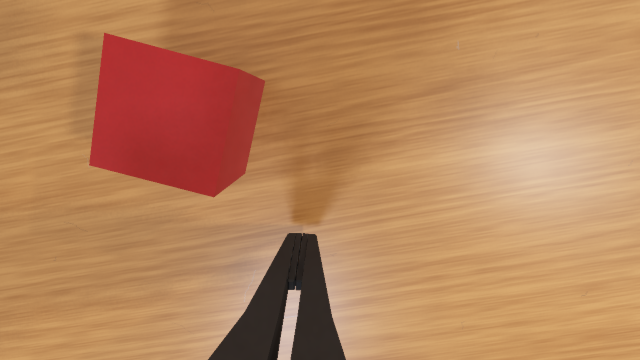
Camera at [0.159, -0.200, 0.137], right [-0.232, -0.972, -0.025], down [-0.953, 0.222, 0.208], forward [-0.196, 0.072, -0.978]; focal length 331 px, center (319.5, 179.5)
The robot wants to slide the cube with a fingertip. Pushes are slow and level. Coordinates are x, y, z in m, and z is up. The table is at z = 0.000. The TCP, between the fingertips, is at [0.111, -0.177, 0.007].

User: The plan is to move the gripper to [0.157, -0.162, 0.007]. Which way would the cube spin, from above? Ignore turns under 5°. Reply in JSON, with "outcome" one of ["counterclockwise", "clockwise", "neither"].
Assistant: {"outcome": "neither"}

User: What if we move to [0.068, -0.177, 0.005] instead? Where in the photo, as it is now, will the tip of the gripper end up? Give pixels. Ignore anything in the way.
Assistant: [325, 323]

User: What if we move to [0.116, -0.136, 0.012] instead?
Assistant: [199, 251]

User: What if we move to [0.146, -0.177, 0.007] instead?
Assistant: [278, 154]

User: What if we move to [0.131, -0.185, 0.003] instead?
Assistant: [310, 185]
